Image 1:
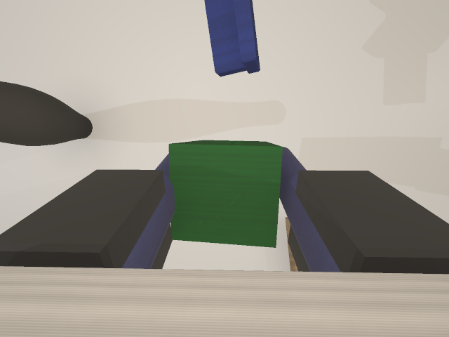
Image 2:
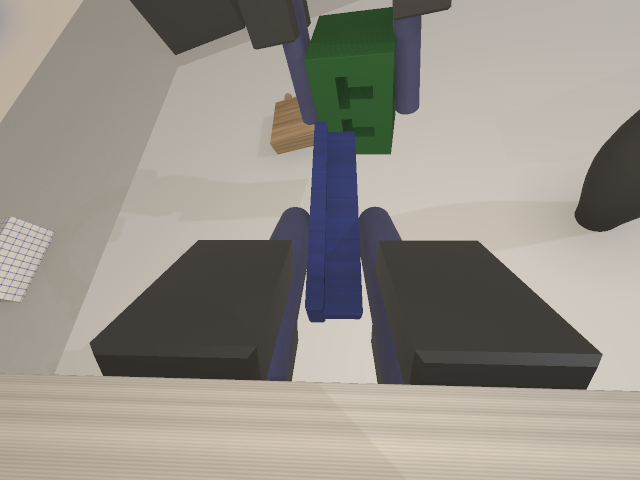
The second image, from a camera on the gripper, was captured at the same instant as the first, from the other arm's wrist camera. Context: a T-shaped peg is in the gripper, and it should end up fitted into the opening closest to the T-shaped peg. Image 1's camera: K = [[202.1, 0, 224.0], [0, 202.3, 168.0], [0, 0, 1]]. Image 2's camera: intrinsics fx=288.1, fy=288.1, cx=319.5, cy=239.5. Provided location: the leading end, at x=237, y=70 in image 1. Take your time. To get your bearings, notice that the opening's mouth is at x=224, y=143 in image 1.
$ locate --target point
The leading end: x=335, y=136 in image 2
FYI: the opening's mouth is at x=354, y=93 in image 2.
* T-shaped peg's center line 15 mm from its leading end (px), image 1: x=232, y=32
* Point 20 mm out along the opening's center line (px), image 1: x=225, y=96
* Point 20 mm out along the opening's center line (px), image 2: x=349, y=121
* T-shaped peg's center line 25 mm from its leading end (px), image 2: x=334, y=178
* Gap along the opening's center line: 30.2 mm
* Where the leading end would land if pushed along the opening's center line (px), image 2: x=345, y=93
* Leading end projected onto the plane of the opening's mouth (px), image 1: x=235, y=143
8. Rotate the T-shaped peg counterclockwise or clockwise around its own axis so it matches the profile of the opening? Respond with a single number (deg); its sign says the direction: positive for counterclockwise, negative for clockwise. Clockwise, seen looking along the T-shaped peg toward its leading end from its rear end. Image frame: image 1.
8.4
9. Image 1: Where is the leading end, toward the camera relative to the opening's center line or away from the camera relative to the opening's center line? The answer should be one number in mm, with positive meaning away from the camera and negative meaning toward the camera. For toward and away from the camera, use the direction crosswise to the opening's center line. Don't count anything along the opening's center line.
-0.7
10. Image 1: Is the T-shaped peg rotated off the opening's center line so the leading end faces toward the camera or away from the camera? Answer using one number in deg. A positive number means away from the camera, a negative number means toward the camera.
0.0
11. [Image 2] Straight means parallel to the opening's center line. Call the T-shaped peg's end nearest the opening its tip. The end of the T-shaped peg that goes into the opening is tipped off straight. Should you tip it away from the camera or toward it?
toward
